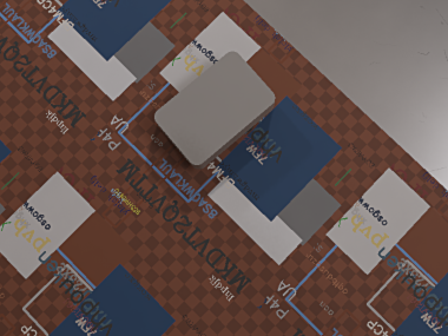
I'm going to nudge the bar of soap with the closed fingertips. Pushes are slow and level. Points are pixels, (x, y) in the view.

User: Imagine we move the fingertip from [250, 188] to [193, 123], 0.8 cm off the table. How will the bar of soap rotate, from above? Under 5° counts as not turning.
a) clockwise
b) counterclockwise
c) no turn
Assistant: a
